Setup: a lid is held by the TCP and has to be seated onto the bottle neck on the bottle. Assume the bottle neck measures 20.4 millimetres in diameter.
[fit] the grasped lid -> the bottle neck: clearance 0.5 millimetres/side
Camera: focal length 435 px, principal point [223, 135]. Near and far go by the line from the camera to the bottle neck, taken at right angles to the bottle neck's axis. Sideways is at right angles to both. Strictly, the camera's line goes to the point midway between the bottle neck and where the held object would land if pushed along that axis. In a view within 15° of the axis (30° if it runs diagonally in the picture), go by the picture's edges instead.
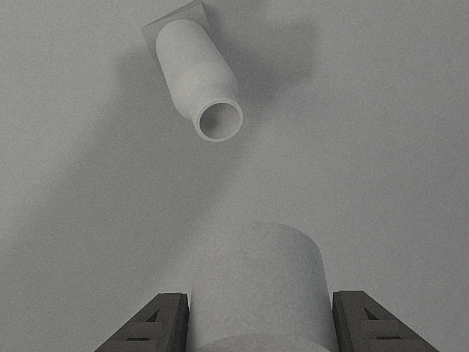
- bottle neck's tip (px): [219, 121]
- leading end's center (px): [258, 264]
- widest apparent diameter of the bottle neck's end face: 49 px
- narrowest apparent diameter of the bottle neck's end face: 41 px
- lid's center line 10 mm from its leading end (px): [259, 308]
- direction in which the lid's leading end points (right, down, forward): [0.03, -0.58, 0.81]
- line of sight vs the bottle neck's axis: 33°
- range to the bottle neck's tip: 17.5 cm
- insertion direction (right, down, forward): [-0.25, -0.52, 0.82]
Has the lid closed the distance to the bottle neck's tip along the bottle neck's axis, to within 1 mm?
no
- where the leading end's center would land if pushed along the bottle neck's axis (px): [183, 84]
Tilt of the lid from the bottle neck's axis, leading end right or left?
right
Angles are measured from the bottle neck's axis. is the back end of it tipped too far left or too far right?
left
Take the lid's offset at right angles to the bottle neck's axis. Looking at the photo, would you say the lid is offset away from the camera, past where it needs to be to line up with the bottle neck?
No
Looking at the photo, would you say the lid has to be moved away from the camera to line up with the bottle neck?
Yes
